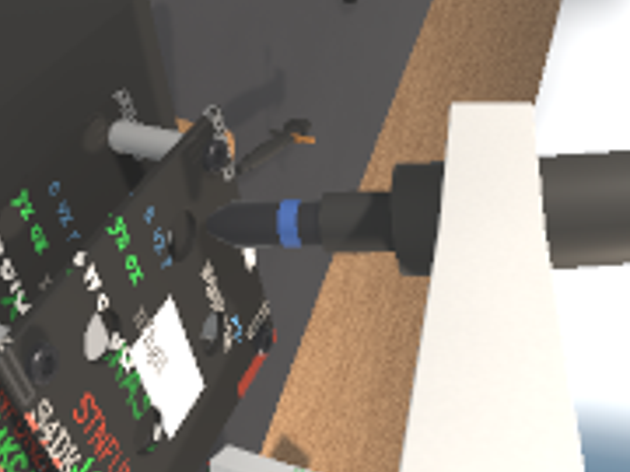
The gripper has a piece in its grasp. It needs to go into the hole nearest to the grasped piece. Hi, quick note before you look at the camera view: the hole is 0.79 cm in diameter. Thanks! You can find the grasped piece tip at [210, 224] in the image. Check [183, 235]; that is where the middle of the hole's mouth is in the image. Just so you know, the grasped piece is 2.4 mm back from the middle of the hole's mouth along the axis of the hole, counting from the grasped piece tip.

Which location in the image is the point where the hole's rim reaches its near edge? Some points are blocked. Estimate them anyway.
[169, 232]
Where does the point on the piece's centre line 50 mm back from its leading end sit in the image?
[548, 213]
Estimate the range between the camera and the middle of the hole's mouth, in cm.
12.9 cm
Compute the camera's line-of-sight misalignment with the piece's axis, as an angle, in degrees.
69 degrees
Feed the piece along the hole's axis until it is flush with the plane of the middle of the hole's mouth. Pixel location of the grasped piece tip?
[197, 221]
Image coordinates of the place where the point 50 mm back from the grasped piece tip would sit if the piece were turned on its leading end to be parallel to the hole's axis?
[541, 291]
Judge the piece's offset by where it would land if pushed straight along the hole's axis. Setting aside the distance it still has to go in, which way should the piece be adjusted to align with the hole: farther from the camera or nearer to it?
Nearer
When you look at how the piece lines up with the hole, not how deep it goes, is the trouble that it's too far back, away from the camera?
Yes
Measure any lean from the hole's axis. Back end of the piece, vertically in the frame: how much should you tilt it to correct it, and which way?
13°, down
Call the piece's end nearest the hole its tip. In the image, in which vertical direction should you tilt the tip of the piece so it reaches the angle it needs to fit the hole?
Up
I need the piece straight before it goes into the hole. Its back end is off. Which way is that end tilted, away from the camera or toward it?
Away from the camera.
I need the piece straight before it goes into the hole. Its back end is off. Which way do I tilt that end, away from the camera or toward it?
Toward the camera.
